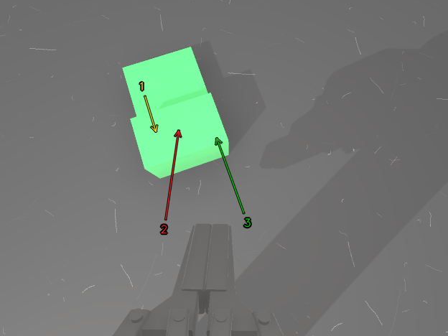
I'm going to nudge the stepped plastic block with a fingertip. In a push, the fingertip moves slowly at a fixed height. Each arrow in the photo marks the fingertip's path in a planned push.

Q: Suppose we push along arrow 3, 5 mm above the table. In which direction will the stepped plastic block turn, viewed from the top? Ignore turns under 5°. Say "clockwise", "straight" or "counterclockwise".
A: counterclockwise
